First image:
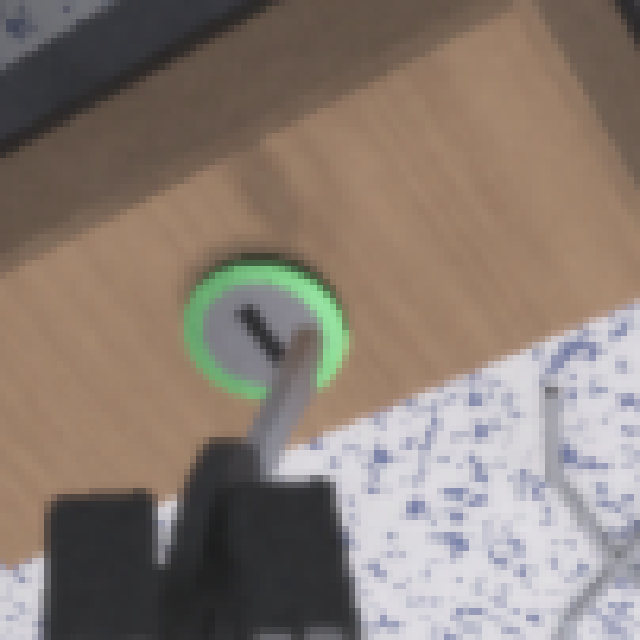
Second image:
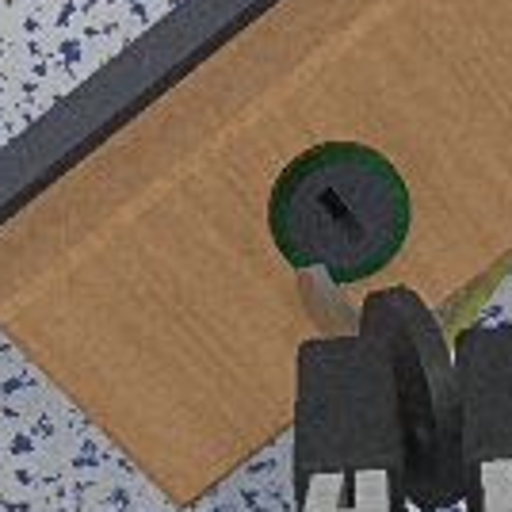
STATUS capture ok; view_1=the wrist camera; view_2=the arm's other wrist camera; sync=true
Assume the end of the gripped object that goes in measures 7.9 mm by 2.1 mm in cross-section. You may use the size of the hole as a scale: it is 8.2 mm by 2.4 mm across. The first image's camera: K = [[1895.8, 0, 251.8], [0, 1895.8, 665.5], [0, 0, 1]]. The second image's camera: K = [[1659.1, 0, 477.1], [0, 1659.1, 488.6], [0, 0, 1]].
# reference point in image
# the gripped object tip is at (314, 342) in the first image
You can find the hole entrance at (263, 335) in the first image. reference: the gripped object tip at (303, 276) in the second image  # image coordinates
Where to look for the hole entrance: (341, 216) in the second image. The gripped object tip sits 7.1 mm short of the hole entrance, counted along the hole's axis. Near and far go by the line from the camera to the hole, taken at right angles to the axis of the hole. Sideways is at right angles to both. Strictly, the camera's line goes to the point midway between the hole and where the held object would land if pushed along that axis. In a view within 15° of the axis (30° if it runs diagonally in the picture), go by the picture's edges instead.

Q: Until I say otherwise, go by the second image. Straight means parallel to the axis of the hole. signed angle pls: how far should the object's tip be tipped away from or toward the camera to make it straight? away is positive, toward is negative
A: +4°

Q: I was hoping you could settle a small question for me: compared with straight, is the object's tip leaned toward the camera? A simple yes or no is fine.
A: Yes

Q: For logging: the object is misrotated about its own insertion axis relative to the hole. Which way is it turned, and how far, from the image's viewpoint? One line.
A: clockwise 31 degrees

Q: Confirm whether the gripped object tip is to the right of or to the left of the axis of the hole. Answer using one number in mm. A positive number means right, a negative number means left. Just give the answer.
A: -8.1

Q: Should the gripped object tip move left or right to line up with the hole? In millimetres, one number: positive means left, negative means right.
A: -8.1

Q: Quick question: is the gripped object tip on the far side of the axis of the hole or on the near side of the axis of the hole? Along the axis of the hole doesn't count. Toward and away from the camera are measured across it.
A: far side

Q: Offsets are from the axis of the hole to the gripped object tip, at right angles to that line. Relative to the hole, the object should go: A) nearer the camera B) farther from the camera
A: A

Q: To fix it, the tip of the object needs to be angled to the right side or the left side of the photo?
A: It needs to be angled to the right side.

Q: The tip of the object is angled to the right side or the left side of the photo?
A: It is angled to the left side.
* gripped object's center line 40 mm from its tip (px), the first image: (209, 582)
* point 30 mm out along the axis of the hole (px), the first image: (218, 508)
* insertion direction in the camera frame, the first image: [0.16, -0.70, 0.70]
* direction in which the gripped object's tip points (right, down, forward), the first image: [0.27, -0.67, 0.69]
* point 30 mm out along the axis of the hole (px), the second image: (398, 299)
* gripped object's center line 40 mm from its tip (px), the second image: (419, 407)
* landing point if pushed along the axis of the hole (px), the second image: (293, 257)
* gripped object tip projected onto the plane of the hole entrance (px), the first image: (323, 304)
